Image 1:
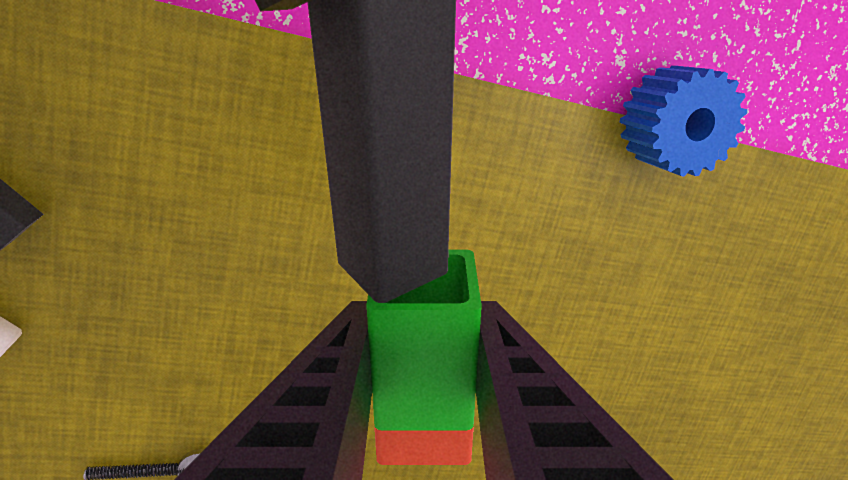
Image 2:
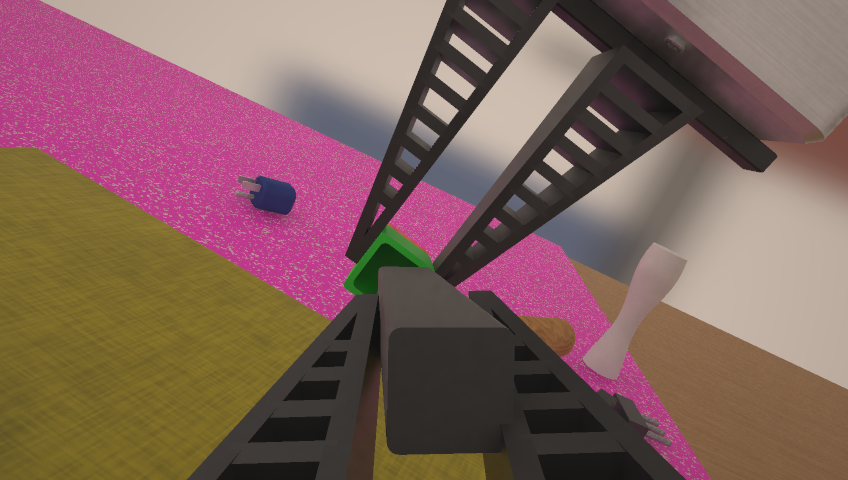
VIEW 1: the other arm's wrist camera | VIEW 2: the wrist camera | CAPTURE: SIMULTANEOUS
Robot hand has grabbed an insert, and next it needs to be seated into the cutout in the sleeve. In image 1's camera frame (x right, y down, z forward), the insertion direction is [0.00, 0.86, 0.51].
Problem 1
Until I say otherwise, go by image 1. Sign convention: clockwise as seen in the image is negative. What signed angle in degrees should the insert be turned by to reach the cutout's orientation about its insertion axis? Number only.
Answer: -35.9

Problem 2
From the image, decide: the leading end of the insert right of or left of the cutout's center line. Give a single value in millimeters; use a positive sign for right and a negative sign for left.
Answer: -5.3

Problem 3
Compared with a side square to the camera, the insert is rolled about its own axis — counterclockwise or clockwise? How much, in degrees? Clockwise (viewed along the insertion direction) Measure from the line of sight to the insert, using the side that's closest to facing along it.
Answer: Counterclockwise, 31.6°

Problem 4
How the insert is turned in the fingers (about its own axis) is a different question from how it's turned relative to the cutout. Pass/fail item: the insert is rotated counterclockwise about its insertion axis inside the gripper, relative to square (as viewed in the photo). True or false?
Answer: False

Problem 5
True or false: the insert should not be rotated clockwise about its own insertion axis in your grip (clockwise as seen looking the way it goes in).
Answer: True

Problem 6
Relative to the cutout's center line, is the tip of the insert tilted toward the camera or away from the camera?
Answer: Away

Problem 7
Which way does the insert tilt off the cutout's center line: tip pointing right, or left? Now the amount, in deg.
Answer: Right, 0.2°
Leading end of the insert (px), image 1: (392, 265)
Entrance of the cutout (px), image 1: (423, 277)
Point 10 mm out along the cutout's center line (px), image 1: (423, 225)
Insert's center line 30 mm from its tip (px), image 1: (384, 94)
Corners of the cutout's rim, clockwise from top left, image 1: (383, 254), (464, 254), (470, 303), (377, 303)
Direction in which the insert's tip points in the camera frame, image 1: [0.00, 0.81, 0.59]
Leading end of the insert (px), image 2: (404, 293)
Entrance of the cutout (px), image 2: (389, 278)
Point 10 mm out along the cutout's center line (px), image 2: (388, 286)
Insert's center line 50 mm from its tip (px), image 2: (422, 330)
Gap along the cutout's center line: 2.1 mm
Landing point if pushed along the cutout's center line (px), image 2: (404, 292)
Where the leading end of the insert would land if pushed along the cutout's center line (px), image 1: (392, 275)

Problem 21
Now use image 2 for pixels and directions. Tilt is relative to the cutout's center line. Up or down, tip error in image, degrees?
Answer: Down 4.4°

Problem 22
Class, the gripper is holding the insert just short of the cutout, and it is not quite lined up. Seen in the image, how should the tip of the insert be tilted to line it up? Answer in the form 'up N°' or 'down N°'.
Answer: up 4.4°
